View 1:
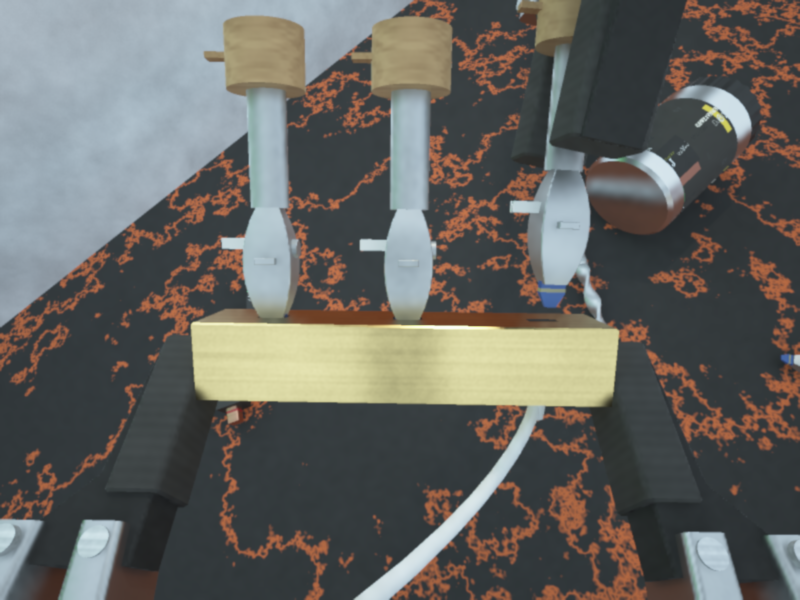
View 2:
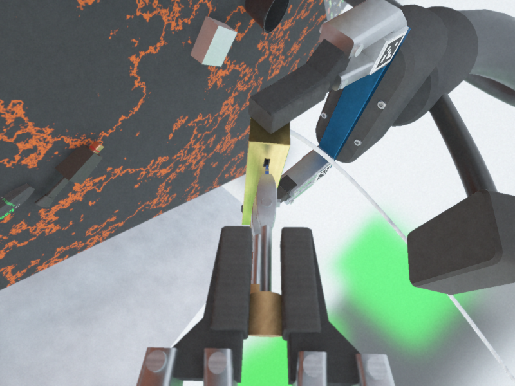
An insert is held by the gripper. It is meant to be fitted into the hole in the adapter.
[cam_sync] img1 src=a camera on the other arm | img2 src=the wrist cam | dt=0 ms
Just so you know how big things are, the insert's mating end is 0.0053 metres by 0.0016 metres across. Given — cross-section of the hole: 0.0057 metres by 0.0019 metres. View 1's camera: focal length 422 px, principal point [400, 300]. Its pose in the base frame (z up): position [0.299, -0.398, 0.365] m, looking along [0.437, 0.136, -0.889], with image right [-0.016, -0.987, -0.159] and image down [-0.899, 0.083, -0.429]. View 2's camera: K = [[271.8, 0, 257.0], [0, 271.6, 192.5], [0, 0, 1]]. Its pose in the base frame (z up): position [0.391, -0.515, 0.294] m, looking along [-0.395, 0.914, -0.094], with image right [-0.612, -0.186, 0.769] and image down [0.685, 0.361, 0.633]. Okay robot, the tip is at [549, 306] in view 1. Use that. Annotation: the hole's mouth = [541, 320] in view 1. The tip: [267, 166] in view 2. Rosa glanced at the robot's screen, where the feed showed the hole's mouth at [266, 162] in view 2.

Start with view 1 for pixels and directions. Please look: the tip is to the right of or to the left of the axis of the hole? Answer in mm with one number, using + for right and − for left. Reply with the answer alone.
1.4
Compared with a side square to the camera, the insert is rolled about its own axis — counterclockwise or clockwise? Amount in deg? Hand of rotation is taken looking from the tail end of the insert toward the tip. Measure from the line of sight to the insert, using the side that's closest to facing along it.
26° counterclockwise
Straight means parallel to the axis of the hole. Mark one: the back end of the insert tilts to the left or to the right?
right
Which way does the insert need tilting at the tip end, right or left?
Right
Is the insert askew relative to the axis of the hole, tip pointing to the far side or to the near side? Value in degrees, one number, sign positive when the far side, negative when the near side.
1
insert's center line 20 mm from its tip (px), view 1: [559, 211]
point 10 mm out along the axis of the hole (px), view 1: [544, 273]
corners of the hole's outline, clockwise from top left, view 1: [527, 319], [553, 319], [556, 321], [529, 321]
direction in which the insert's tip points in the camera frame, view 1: [-0.03, 0.98, 0.18]
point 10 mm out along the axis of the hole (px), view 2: [265, 183]
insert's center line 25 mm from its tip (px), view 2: [266, 222]
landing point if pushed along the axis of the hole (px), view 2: [267, 160]
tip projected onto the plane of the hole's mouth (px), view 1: [548, 320]
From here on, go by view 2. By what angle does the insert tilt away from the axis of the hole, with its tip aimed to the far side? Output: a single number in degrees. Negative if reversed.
1
